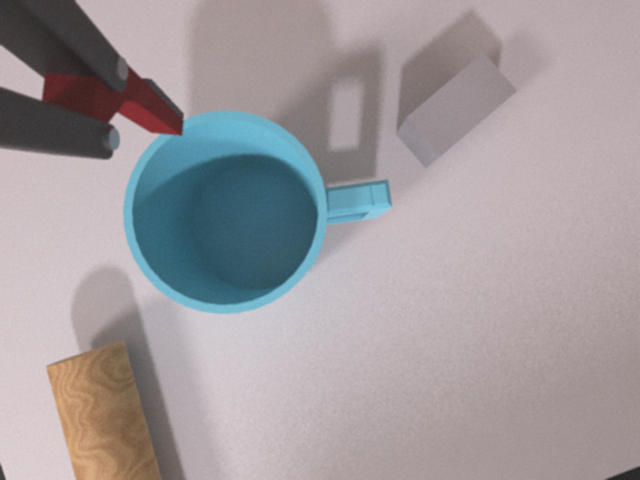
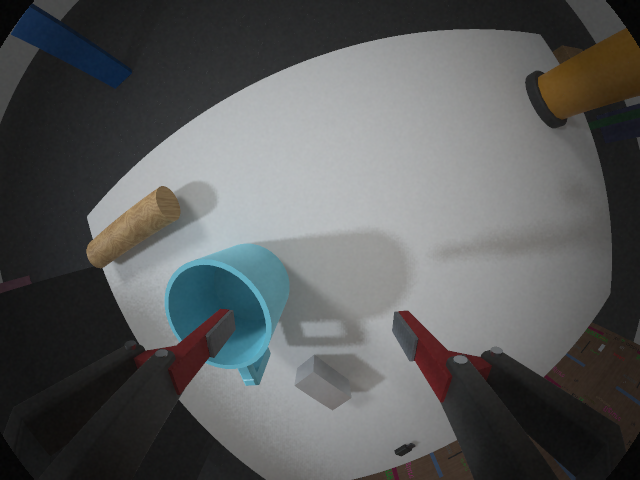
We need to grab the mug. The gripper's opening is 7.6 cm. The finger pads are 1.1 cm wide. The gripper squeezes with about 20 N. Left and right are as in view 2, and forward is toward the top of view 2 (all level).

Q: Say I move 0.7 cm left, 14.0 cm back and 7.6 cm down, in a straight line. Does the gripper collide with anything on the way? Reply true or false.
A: true
